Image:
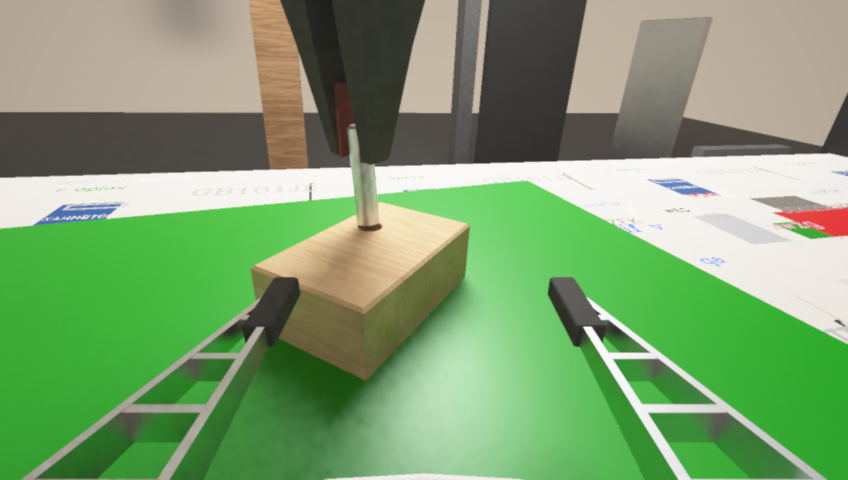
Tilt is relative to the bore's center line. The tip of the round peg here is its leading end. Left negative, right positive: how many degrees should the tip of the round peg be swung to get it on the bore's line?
-4°
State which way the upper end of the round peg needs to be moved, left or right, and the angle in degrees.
Right, 4 degrees
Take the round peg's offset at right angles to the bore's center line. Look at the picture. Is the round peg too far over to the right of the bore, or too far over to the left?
left
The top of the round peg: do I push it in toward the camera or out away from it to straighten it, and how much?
In toward the camera, 4 degrees
